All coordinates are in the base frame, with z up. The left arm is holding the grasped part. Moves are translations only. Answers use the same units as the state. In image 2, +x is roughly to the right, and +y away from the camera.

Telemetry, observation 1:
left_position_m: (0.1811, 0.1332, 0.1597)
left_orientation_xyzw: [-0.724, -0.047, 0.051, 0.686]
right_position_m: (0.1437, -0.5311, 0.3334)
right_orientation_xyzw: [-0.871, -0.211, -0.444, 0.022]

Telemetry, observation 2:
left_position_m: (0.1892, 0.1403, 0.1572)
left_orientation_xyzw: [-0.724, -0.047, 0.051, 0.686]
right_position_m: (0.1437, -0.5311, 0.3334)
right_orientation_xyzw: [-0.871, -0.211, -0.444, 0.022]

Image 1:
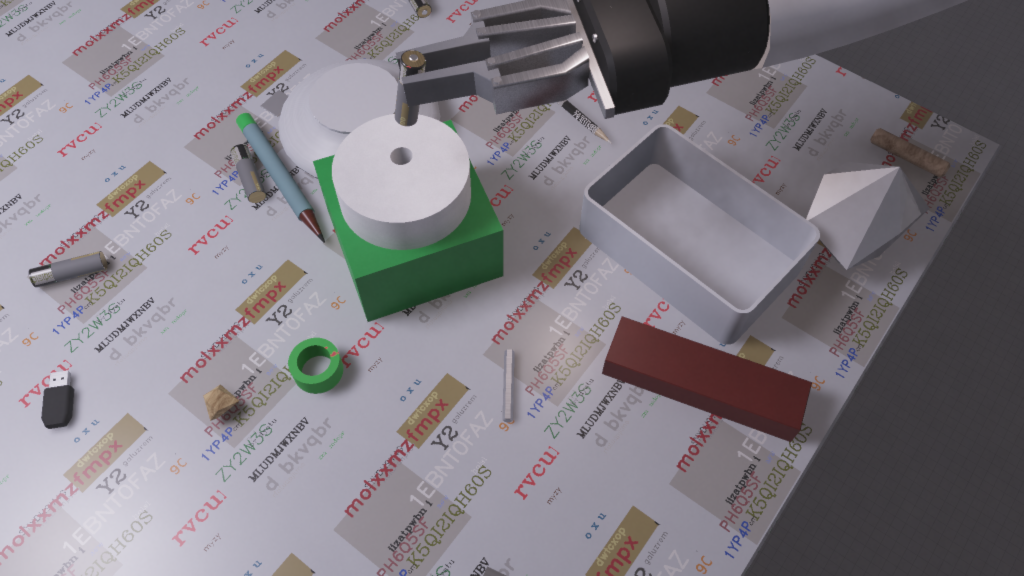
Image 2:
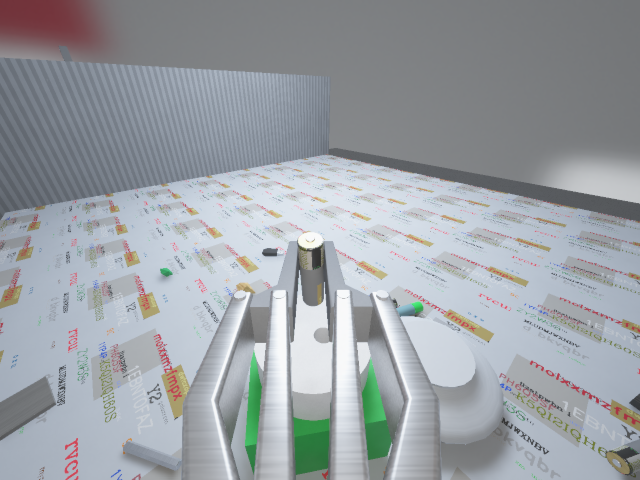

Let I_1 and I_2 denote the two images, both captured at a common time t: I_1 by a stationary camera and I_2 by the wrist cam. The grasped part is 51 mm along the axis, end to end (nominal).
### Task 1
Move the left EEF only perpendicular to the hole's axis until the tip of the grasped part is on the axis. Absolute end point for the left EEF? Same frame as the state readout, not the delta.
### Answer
(0.1958, 0.1476, 0.1572)
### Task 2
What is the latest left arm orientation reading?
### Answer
[-0.724, -0.047, 0.051, 0.686]
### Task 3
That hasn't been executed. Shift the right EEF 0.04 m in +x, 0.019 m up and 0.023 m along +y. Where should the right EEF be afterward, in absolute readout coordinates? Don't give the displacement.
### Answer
(0.1837, -0.5081, 0.3524)
